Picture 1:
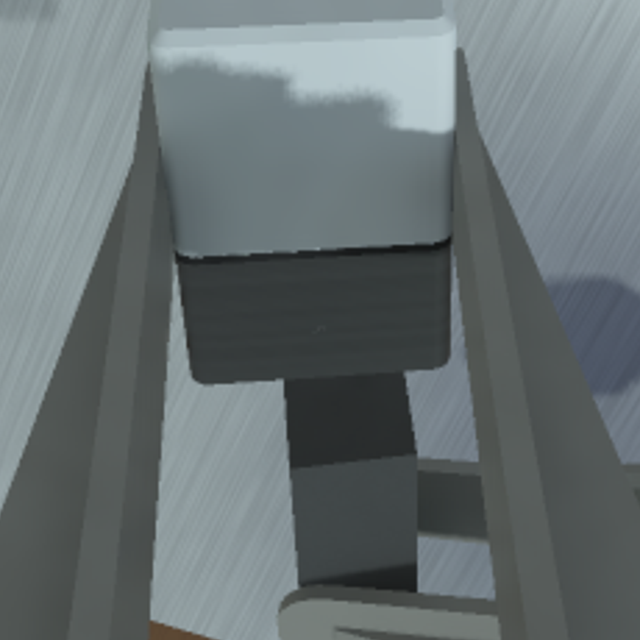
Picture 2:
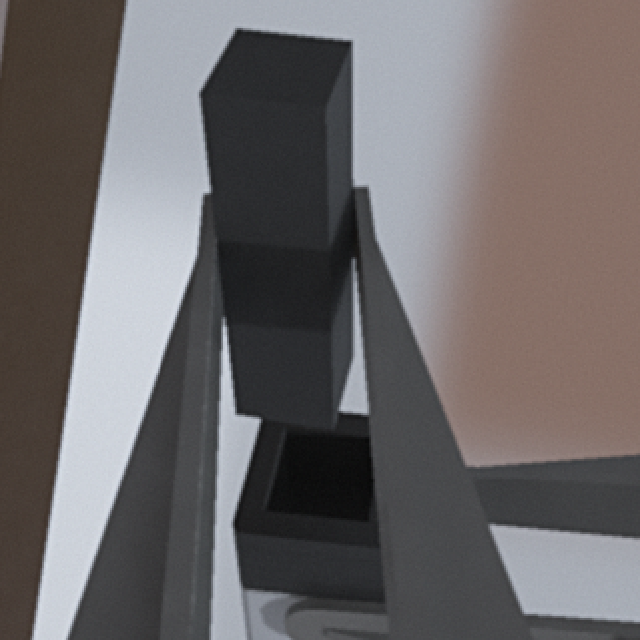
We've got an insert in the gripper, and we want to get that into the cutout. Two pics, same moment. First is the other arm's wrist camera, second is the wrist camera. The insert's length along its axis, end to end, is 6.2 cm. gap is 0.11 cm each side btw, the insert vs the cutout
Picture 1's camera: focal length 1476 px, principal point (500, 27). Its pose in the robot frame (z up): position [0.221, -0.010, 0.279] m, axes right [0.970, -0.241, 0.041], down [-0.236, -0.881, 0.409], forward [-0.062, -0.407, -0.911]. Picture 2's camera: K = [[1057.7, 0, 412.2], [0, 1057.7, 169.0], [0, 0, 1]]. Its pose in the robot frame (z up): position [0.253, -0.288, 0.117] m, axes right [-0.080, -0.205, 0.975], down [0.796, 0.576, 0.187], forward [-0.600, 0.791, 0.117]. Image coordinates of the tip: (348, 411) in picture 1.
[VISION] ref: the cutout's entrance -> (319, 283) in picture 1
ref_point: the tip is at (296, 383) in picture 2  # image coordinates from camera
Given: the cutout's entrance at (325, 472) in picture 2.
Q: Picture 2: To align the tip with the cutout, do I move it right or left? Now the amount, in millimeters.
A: Right, 4 mm
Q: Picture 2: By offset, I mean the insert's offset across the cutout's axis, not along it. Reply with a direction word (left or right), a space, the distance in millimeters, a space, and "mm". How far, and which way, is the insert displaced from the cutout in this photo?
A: left 4 mm
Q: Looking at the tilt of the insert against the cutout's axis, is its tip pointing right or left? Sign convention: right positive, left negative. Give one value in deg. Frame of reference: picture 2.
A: 0
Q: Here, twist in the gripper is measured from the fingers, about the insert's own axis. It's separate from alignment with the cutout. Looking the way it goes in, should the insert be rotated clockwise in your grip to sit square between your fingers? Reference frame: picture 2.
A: No
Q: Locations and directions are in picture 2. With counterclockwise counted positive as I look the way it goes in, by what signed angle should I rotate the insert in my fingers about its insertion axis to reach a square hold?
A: 15°
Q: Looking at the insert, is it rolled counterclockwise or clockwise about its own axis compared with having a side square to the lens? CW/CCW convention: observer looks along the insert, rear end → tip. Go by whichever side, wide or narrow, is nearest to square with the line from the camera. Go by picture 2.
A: Clockwise
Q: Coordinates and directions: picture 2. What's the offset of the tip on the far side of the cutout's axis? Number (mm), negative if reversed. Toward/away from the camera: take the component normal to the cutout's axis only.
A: -2
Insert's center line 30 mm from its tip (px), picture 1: (354, 554)
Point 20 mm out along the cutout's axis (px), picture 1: (325, 399)
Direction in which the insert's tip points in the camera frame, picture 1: [0.03, -0.82, -0.57]
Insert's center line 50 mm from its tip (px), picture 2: (283, 138)
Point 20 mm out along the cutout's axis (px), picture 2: (322, 400)
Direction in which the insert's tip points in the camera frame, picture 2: [-0.03, 0.79, 0.62]
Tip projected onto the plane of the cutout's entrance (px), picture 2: (302, 482)
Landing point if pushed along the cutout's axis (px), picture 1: (341, 260)
